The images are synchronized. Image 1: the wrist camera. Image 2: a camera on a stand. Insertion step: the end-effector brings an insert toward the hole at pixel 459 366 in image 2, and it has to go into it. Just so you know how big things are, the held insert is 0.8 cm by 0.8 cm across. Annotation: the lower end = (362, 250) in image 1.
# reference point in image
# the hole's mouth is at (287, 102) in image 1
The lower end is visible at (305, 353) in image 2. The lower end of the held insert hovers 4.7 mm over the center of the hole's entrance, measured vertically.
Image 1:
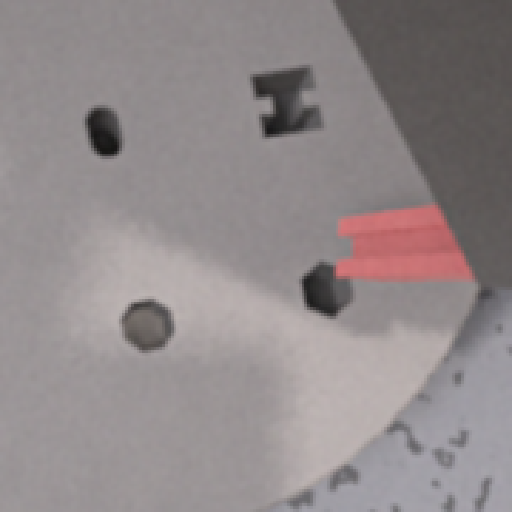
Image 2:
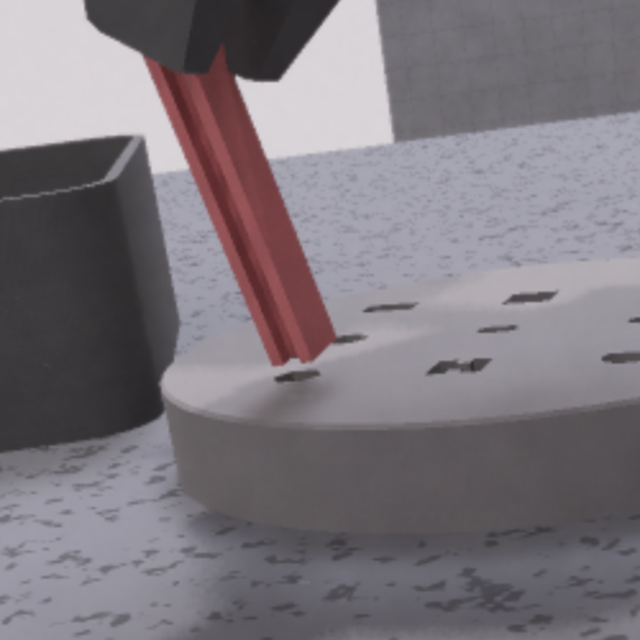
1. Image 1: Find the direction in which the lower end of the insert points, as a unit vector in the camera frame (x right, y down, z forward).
[-0.40, -0.14, 0.90]
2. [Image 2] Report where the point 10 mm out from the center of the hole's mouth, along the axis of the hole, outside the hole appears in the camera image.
(451, 302)
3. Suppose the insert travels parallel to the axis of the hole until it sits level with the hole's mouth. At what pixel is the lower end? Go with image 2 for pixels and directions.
(310, 382)
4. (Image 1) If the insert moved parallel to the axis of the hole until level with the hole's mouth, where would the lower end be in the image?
(355, 256)
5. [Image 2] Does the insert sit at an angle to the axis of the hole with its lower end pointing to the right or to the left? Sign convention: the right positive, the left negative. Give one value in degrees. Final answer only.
12
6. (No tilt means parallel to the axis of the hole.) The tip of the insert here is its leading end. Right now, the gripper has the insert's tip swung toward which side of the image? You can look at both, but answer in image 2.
Right
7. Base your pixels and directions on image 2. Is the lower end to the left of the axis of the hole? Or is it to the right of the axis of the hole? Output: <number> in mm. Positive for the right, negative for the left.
-24.0
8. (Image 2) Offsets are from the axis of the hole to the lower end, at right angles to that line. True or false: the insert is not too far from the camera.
False
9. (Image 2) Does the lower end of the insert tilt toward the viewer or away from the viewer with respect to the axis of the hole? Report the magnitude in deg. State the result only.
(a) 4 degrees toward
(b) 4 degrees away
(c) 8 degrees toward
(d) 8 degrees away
d
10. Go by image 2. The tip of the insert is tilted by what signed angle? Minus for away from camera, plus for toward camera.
-8°
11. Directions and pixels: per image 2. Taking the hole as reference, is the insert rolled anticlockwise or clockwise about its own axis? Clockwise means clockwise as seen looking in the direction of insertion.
clockwise
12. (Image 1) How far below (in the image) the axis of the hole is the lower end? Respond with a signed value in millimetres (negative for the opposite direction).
21.9
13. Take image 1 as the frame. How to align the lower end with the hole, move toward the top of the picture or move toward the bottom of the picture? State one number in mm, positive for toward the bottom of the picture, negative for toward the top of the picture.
-21.9
